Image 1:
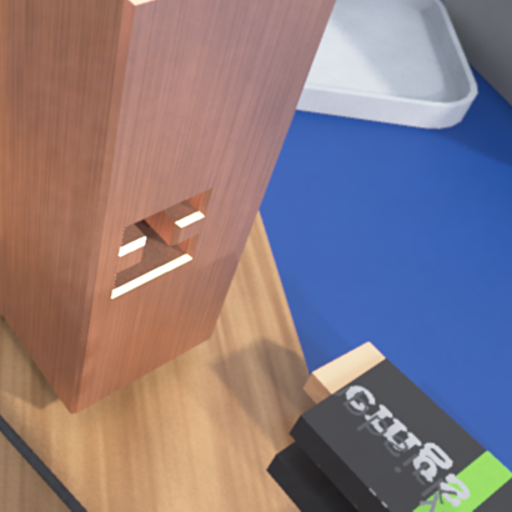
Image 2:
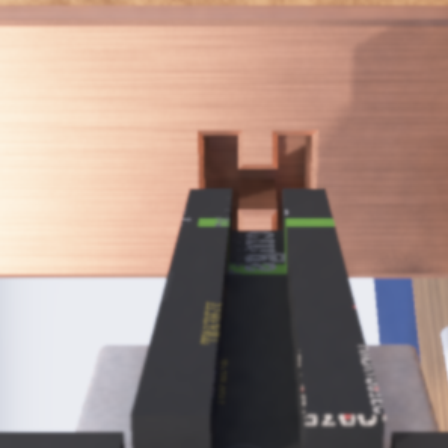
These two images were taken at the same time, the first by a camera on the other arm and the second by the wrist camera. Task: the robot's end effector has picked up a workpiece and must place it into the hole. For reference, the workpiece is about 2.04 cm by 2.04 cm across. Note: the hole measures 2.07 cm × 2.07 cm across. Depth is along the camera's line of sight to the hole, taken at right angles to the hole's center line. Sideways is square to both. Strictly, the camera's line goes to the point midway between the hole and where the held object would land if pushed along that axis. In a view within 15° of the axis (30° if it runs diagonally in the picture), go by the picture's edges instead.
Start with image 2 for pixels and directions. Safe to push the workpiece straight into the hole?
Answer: Yes. It's lined up and straight, so guide it straight in.
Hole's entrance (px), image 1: (160, 244)
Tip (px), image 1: (324, 415)
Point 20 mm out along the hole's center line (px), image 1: (224, 311)
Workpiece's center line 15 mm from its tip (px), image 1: (395, 489)
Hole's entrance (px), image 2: (257, 190)
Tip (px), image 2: (257, 254)
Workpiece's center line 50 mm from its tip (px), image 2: (257, 373)
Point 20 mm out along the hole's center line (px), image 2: (257, 215)
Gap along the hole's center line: 45.5 mm
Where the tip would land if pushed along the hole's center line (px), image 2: (257, 190)
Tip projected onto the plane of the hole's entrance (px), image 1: (161, 244)
